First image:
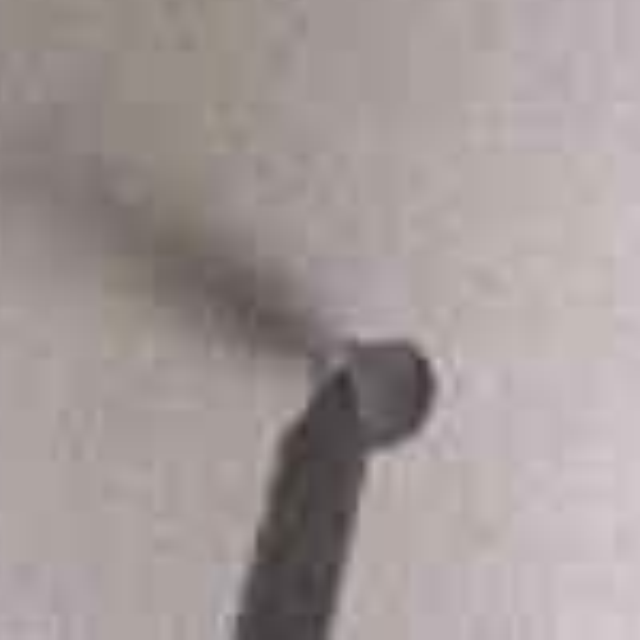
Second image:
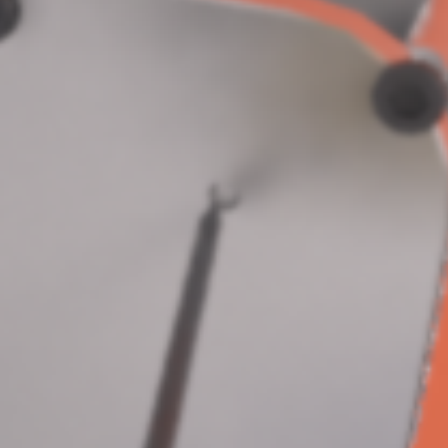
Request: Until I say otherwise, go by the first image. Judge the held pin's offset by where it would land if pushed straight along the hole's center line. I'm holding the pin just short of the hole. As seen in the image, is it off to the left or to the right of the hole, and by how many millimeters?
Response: To the left, 0.7 mm
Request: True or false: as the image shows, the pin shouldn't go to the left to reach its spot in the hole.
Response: True
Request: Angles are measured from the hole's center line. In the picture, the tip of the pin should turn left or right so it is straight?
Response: left
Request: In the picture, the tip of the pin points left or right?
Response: right
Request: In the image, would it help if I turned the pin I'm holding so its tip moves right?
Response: No
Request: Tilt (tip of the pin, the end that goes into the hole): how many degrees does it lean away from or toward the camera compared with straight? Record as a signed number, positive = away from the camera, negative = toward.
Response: -11°
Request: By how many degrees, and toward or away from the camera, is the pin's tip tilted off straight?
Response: 11 degrees, toward the camera.
